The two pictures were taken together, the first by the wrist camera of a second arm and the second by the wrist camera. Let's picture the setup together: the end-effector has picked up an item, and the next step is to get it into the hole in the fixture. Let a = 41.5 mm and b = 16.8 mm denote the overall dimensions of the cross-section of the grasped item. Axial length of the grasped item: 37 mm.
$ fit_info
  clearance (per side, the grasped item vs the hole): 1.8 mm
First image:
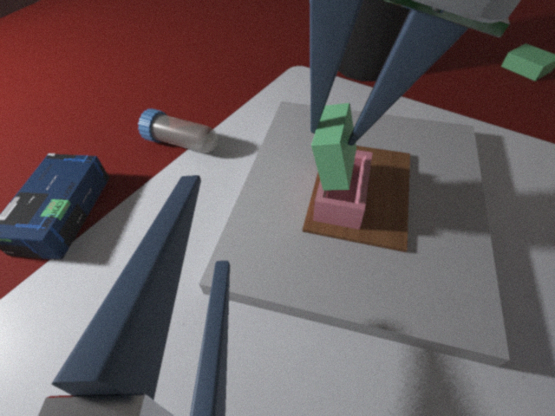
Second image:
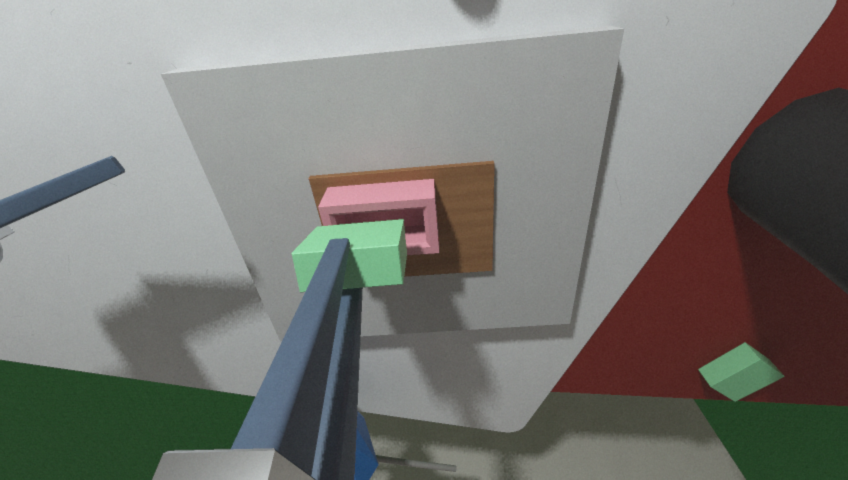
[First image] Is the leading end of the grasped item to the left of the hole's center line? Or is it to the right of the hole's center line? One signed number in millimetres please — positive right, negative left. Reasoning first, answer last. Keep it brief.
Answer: Leading end at (340, 168), hole at (345, 175)
Gap along the axis ≈ 12.5 mm
Pushed straight in, it lands at (338, 181)
Its miss has a component of 5.6 px left
Scale that way ≈ 1.43 px/mm
Offset = 5.6 / 1.43 = 3.9 mm
=> -3.9
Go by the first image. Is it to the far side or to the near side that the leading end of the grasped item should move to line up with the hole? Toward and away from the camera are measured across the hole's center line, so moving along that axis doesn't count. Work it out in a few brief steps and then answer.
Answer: The first image: leading end at (340, 168), hole at (345, 175)
The second image: leading end at (362, 239), hole at (381, 230)
Let g be the gap along the axis, d the offset away from the first image's camera, and s the offset to the right in the first image
s ≈ -4.0 mm
In the first image it looks 3.9 mm out along the axis: 0.71 g + 0.7 d + 0.01 s = 3.9
In the second image it looks -8.0 mm across the axis (right is positive): 0.95 d + 0.32 s = -8.0
Solving: g = 12.5 mm, d = -7.1 mm
=> far side
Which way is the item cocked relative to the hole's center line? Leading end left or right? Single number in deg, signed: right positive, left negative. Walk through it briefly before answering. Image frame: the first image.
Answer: Leading end at (340, 168)
30 mm back along its center line: (333, 132)
If it were straight, that would be at (346, 133)
The difference has a component of 13.2 px left
At about 1.65 px/mm, that's 13.2 / 1.65 = 8.0 mm
Its back end leans asin(8.0 / 30) = 15° that way, so its leading end points right
=> 15
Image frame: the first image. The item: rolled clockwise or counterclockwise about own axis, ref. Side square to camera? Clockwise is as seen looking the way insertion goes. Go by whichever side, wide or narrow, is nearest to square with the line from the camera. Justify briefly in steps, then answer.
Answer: Across its leading end, its midline runs from (328, 169) to (353, 168)
Square to the camera, that would run from (328, 171) to (353, 166)
So it's rolled about 16° clockwise
=> clockwise
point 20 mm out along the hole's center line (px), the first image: (349, 154)
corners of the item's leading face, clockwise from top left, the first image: (333, 150), (356, 148), (349, 190), (323, 190)
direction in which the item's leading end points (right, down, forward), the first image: [0.28, 0.67, 0.68]
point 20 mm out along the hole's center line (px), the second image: (377, 253)
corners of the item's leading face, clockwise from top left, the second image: (317, 226), (403, 219), (407, 252), (323, 259)
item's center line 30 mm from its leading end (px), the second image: (351, 262)
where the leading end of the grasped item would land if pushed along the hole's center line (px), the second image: (365, 225)
